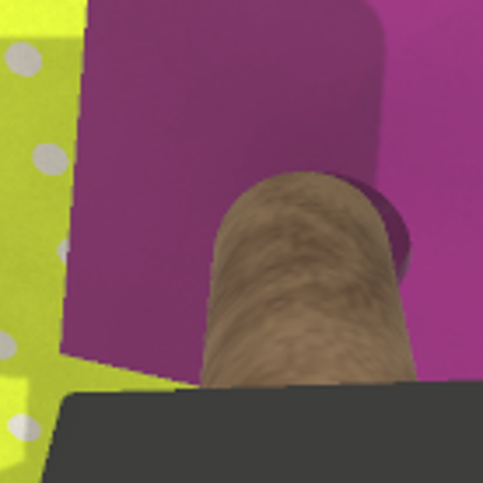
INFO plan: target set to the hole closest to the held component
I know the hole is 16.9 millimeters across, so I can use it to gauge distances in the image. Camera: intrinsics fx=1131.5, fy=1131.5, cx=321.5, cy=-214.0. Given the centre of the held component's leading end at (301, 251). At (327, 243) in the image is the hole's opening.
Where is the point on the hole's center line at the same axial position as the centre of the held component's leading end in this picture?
(314, 307)

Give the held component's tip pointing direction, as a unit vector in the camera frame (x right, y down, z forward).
[-0.04, -0.10, 0.99]

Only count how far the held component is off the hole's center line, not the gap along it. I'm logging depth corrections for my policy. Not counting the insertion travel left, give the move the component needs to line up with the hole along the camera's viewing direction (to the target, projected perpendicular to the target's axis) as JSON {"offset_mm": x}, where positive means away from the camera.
{"offset_mm": 5.8}

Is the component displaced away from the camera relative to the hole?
No

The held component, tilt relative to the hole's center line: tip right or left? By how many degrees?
8.5 degrees left

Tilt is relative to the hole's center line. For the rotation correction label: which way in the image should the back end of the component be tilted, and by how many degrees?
Left, 8.5°

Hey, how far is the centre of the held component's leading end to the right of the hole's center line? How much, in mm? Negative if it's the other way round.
-2.3

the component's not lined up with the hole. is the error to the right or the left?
to the left

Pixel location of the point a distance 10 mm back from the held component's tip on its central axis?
(304, 312)

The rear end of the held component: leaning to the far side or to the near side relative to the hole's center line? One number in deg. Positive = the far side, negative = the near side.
-14.0

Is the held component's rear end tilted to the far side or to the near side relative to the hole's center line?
near side

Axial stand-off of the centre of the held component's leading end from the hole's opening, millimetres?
8.7 mm

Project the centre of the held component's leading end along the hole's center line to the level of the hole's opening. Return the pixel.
(316, 190)
